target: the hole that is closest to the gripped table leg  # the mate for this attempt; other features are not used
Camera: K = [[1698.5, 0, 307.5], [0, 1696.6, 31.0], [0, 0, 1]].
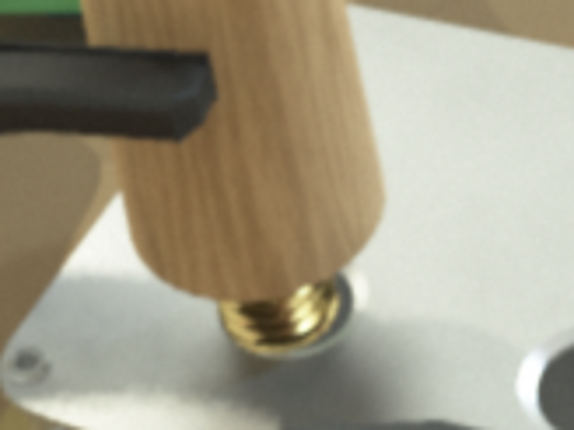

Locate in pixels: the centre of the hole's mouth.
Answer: (291, 298)
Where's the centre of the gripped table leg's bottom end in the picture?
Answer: (279, 310)
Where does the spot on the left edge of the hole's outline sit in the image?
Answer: (230, 311)
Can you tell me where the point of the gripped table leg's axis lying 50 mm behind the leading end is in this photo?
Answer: (217, 21)
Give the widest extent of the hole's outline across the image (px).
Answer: 125 px
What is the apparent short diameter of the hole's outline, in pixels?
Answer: 93 px
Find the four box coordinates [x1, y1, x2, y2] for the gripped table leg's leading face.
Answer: [225, 269, 333, 353]
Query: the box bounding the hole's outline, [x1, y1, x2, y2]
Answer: [230, 252, 353, 347]
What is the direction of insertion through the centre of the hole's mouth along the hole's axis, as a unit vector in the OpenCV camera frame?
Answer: [0.13, 0.76, 0.63]
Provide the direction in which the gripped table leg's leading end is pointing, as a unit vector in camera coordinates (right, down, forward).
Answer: [0.13, 0.76, 0.63]
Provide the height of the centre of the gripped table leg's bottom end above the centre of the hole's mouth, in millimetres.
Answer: 1 mm
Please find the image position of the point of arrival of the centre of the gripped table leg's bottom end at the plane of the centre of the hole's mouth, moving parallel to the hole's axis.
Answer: (279, 313)
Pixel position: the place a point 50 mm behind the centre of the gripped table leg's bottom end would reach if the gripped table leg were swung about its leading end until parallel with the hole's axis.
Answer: (217, 21)
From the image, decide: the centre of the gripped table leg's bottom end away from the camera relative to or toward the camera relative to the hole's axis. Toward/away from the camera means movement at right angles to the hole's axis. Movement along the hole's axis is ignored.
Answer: toward
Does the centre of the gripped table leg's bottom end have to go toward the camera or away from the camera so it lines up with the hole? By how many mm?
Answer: away, 2 mm
